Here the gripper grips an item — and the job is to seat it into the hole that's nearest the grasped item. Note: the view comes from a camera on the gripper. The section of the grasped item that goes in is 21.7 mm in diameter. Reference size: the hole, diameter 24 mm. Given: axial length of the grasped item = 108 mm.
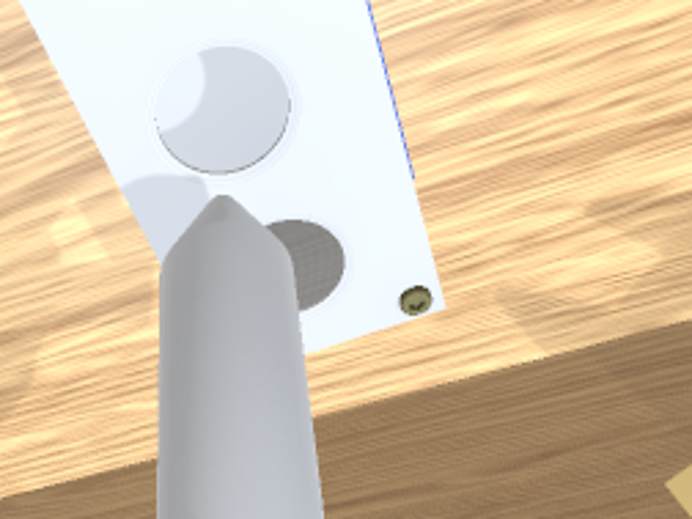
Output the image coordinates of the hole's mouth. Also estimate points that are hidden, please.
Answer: (222, 116)

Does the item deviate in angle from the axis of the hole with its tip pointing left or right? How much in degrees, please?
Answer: right, 1 degree

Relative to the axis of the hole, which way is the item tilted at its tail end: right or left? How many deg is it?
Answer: left, 1 degree

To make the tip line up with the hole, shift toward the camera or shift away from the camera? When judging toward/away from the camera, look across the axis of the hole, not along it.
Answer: toward

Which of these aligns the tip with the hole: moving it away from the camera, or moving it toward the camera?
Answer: toward

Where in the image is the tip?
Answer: (222, 208)

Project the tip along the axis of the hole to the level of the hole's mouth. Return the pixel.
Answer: (217, 156)

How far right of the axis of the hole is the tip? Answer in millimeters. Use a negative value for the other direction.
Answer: -1

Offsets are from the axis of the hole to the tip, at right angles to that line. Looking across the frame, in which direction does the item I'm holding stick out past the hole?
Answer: To the left.

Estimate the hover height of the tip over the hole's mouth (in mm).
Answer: 16 mm
